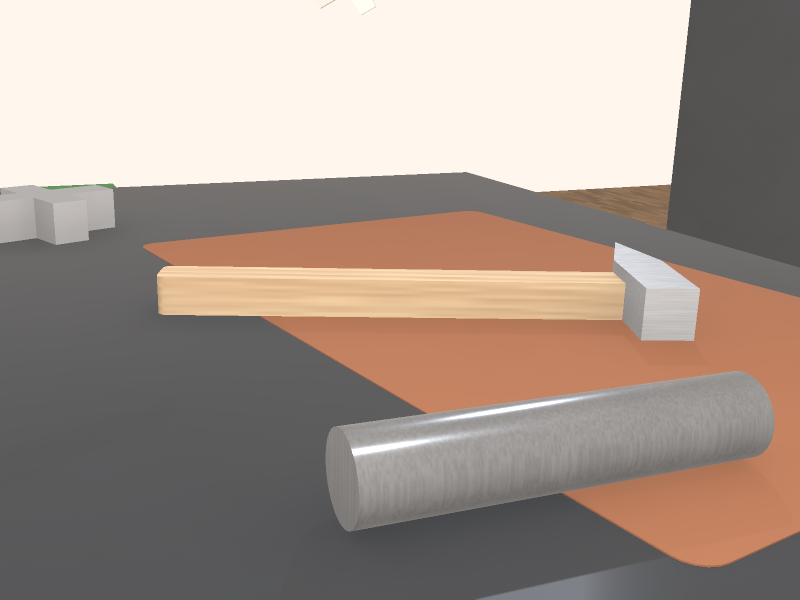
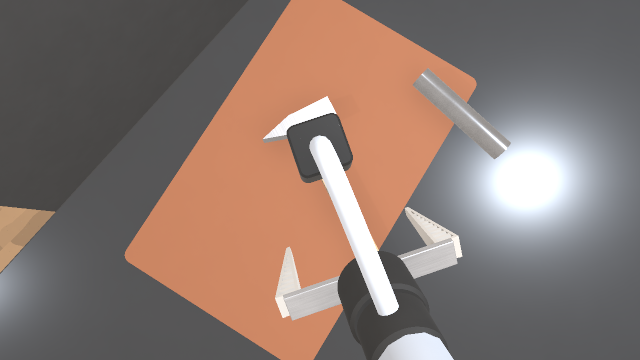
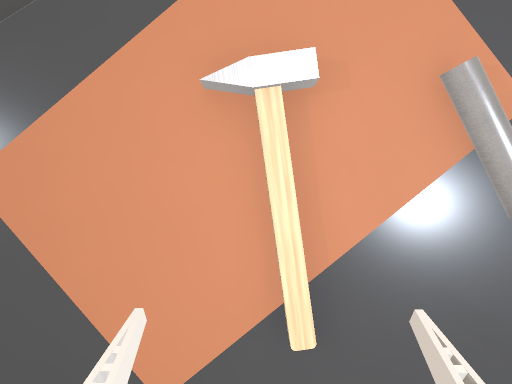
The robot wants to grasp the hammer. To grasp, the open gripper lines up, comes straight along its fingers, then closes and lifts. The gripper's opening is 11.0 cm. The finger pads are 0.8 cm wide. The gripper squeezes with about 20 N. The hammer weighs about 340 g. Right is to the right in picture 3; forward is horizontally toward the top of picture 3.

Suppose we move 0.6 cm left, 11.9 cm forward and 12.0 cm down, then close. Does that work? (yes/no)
yes

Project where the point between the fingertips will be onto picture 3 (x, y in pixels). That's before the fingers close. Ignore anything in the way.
[259, 98]

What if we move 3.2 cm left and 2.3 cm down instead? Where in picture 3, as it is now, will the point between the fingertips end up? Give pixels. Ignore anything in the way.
[209, 293]

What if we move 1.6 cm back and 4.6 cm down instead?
[272, 305]

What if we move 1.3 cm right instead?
[311, 314]

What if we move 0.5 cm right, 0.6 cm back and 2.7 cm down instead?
[285, 303]
